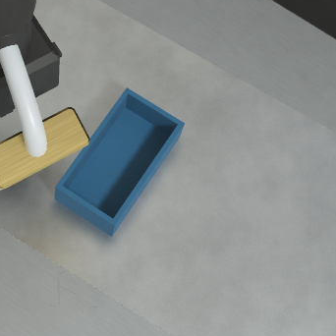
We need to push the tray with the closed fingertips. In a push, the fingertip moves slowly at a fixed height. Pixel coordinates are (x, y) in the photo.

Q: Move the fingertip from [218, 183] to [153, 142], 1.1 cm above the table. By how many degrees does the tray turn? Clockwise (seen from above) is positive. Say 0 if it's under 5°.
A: -20
